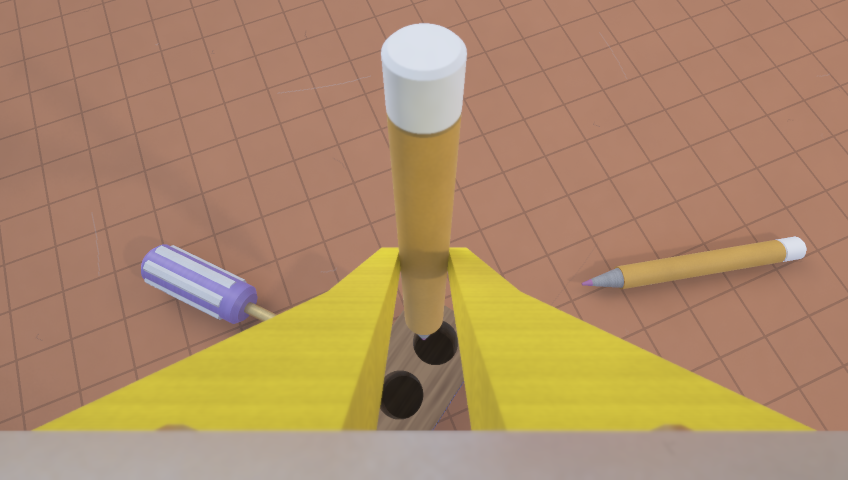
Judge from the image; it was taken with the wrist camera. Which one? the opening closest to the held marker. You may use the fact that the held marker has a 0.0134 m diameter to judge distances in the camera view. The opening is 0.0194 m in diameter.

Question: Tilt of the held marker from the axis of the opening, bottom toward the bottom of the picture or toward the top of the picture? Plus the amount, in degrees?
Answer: down, 12°
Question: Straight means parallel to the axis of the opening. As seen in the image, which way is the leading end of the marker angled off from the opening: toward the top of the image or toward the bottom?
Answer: bottom
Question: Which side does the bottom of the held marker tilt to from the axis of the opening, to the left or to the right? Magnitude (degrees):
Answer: 0°
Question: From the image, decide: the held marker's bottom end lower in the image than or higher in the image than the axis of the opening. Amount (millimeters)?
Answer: lower, 1.2 mm
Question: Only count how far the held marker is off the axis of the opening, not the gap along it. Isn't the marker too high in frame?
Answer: No
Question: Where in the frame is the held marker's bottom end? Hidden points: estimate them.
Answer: (423, 338)
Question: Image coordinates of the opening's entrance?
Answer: (435, 341)
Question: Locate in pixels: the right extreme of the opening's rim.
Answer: (458, 341)
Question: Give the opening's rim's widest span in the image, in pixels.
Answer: 46 px
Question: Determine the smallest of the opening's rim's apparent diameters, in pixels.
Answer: 45 px
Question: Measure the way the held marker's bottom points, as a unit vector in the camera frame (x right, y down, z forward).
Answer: [0.00, 0.52, 0.85]
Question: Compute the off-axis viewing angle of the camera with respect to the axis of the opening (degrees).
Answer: 8°
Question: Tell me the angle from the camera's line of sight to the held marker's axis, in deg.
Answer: 20°
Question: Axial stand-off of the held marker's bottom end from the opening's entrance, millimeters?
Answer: Hard to tell from nearly end-on: about 15 to 37 mm. A look from the side would help.
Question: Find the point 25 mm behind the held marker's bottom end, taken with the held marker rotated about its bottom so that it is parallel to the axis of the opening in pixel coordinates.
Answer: (423, 328)
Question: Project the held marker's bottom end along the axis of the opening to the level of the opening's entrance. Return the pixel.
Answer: (424, 344)
